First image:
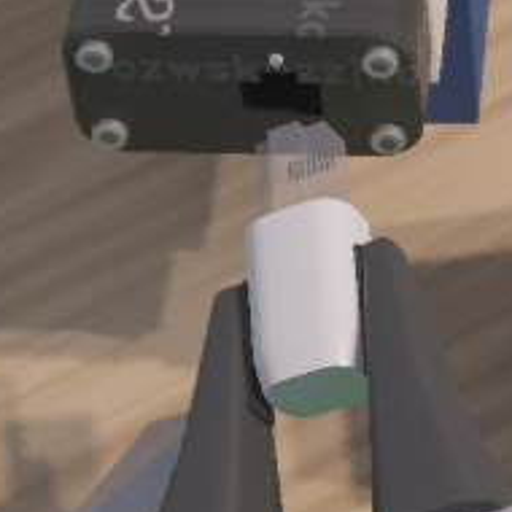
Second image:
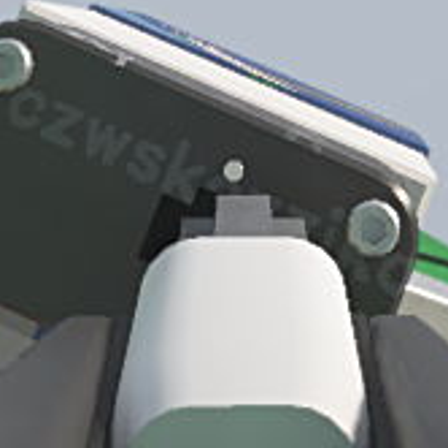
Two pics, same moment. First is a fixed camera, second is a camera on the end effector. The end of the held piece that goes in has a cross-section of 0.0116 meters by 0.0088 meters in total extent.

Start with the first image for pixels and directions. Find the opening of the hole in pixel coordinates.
[281, 98]
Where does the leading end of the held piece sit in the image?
[300, 142]
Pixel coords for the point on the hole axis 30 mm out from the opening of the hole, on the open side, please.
[257, 250]
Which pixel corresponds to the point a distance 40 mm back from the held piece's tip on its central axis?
[319, 378]
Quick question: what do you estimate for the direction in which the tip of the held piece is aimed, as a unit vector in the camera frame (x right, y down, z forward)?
[-0.12, -0.81, 0.57]
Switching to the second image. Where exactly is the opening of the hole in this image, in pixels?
[201, 249]
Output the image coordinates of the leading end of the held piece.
[243, 252]
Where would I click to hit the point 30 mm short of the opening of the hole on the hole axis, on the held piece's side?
[154, 306]
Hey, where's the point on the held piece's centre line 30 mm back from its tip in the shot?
[241, 406]
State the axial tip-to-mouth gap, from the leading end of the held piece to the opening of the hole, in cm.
1.19 cm
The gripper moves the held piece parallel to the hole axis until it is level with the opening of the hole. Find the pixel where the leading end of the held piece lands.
[254, 235]
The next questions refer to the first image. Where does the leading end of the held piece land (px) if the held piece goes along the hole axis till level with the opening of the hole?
[308, 83]
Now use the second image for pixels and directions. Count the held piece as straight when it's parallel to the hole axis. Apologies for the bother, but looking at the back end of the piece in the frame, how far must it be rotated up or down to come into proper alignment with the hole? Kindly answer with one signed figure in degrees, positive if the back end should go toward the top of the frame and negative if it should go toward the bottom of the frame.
+12°
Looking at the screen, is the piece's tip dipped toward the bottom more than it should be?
No
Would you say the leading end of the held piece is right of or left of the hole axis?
right
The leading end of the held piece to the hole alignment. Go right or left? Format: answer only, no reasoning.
left
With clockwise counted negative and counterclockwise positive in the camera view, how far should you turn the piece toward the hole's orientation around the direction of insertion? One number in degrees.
-22°
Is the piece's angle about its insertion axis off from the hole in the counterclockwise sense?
Yes.
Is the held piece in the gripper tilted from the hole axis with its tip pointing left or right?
left
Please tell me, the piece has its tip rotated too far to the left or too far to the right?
Too far to the left.
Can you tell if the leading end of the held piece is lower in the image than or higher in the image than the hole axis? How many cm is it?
higher, 0.15 cm
